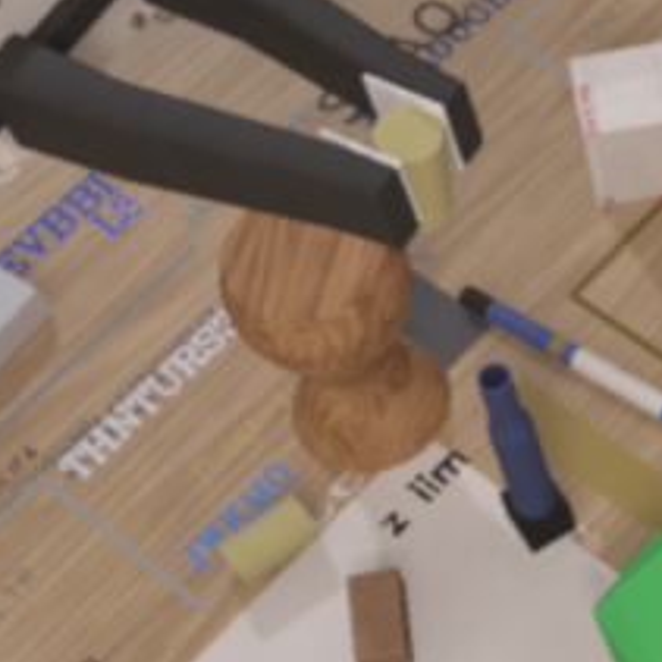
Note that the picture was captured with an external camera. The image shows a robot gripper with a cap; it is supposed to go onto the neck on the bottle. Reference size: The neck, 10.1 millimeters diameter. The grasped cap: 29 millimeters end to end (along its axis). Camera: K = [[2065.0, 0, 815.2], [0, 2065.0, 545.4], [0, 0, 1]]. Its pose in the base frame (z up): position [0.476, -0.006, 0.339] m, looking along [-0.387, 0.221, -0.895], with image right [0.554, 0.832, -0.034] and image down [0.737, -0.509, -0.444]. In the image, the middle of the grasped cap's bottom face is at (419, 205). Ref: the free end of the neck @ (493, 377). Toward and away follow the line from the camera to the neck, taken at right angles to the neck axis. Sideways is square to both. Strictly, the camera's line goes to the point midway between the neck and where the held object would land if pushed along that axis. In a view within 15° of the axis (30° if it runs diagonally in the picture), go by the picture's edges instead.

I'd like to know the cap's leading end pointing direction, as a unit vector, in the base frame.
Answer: [-0.06, -0.09, -0.99]
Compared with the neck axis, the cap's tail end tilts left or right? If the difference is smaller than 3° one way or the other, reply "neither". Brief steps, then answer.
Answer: Leading end at (419, 205)
20 mm back along its center line: (411, 156)
If it were straight, that would be at (402, 156)
The difference has a component of 8.5 px right
At about 4.18 px/mm, that's 8.5 / 4.18 = 2.0 mm
Its tail end leans asin(2.0 / 20) = 6° that way, so its leading end points left
Answer: Right
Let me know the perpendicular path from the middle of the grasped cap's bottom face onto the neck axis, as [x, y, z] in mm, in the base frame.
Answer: [0.2, 3.9, 0.0]
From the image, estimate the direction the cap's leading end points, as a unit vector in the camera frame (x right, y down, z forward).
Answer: [-0.07, 0.44, 0.89]
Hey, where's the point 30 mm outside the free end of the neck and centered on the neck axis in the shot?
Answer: (474, 320)
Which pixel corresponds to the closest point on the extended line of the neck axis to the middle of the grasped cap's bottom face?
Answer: (433, 198)
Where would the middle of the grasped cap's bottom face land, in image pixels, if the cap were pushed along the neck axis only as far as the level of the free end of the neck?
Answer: (481, 383)
